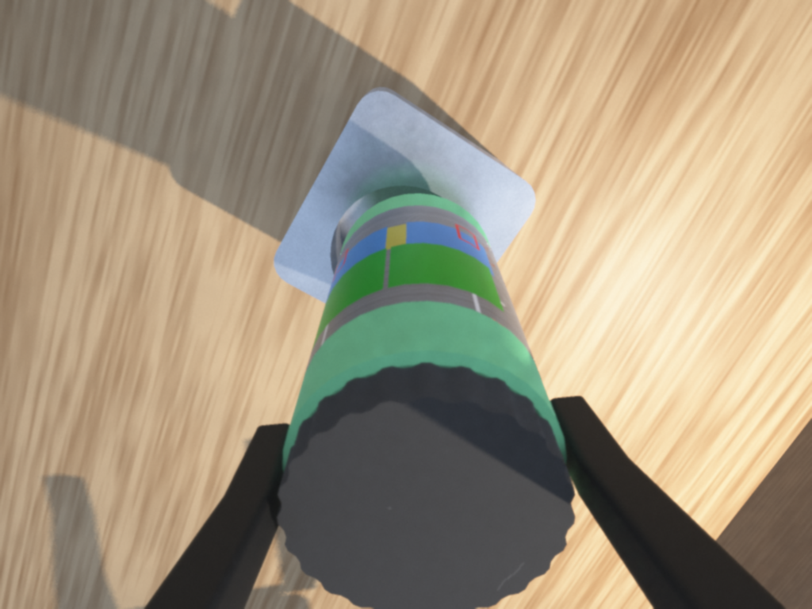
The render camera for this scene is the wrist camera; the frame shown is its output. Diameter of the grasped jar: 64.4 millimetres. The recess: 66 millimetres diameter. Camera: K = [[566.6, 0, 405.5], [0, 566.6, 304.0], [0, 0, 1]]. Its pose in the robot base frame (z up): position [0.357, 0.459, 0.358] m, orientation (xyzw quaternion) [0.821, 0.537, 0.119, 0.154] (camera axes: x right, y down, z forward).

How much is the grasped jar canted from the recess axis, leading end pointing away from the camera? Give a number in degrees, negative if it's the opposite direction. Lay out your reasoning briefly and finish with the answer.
Leading end at [416, 266]
50 mm back along its center line: [418, 321]
If it were straight, that would be at [422, 313]
The difference has a component of 7.7 px further from the camera
At about 2.66 px/mm, that's 7.7 / 2.66 = 2.9 mm
Its rear end leans asin(2.9 / 50) = 3° that way, so its leading end points nearer to the camera
So: -3
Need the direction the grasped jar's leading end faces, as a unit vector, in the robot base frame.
[-0.04, 0.05, -1.00]
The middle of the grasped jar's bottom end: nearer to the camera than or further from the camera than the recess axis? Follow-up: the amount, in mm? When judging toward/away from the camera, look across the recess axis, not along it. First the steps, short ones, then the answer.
Leading end at [416, 266], recess at [401, 257]
Gap along the axis ≈ 22.4 mm
Pushed straight in, it lands at [413, 251]
Its miss has a component of 4.4 px nearer to the camera
Scale that way ≈ 2.07 px/mm
Offset = 4.4 / 2.07 = 2.1 mm
So: 2.1 mm nearer
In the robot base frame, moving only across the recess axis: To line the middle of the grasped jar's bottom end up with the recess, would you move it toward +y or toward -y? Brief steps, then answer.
Move to the right ≈ -5.8 mm, along [0.30, 0.96, 0.00]
Move further from the camera ≈ 2.1 mm, along [0.96, -0.30, 0.00]
y: -5.8 × 0.96 + 2.1 × -0.3 = -6.2 mm
So: -y
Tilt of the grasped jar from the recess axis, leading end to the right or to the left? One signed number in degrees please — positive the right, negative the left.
2
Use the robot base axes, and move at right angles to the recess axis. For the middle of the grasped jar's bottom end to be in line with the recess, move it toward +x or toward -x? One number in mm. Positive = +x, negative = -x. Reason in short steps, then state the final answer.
Move to the right ≈ -5.8 mm, along [0.30, 0.96, 0.00]
Move further from the camera ≈ 2.1 mm, along [0.96, -0.30, 0.00]
x: -5.8 × 0.3 + 2.1 × 0.96 = 0.3 mm
So: 0.3
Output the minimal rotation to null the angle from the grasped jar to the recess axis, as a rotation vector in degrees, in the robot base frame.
[-3, -3, 0]
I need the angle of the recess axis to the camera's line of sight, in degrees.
18
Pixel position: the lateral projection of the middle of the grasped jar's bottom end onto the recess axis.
[403, 273]
